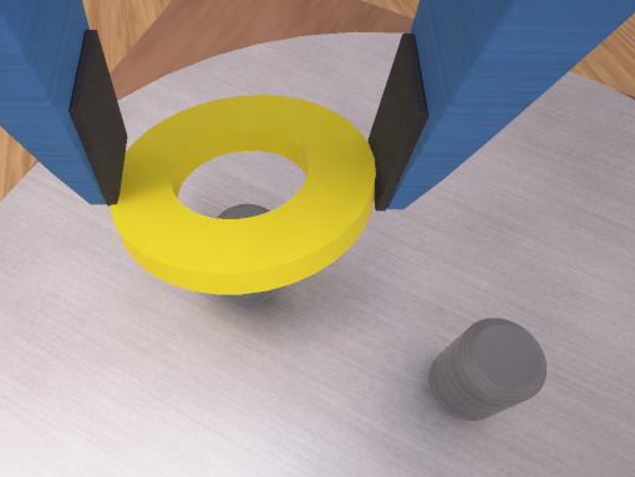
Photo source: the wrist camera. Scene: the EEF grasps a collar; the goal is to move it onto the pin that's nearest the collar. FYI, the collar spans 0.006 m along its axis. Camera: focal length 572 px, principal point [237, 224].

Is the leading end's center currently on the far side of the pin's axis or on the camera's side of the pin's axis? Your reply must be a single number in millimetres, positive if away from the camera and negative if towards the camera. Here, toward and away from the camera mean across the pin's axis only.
5
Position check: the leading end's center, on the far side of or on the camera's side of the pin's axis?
far side
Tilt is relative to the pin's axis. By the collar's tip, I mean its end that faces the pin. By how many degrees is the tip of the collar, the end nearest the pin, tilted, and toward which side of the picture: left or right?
7° to the right
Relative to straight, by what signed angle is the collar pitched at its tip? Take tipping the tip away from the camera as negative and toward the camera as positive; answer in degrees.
+16°
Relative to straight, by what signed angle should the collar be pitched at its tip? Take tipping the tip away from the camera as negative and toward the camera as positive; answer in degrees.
-16°
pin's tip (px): [247, 232]
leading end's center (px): [242, 192]
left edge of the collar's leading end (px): [118, 202]
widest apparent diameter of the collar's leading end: 258 px
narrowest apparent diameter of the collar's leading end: 176 px
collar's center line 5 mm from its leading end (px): [239, 172]
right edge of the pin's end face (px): [276, 232]
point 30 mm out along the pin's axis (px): [249, 142]
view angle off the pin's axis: 27°
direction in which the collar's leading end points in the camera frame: [0.13, 0.69, 0.71]
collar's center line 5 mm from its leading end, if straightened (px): [242, 178]
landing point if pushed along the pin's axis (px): [242, 211]
